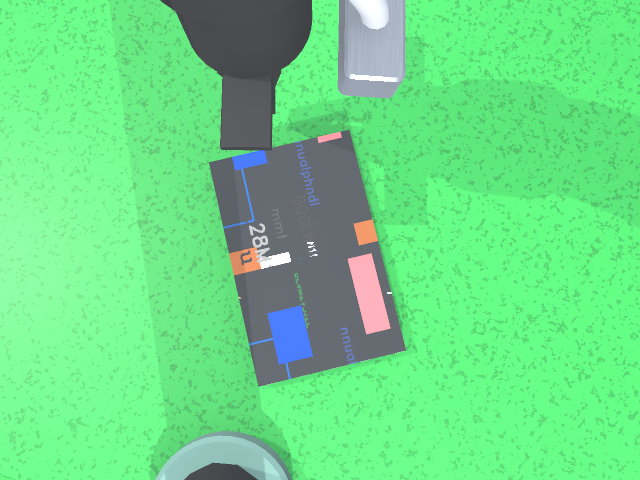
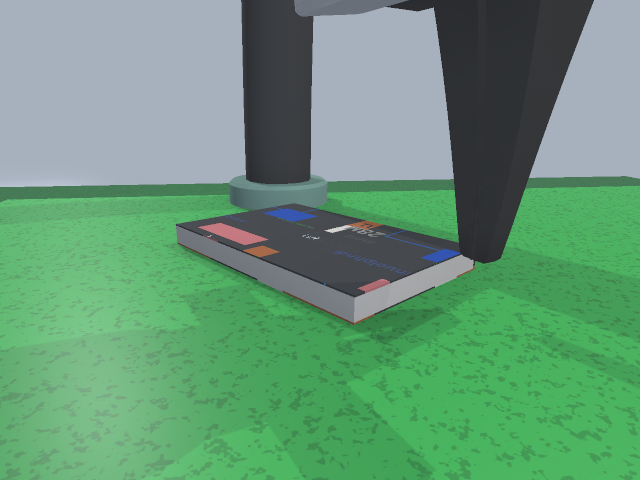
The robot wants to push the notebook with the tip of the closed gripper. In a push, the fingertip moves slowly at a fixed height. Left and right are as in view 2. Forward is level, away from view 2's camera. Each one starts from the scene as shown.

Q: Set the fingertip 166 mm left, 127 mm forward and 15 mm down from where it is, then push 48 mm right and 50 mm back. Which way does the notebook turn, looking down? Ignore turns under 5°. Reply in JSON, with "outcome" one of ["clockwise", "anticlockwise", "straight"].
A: {"outcome": "anticlockwise"}

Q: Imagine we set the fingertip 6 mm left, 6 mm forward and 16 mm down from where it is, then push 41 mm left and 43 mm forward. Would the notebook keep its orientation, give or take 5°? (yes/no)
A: yes

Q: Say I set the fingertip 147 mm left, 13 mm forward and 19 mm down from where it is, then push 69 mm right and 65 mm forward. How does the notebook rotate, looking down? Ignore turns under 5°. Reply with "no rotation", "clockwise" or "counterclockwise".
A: clockwise
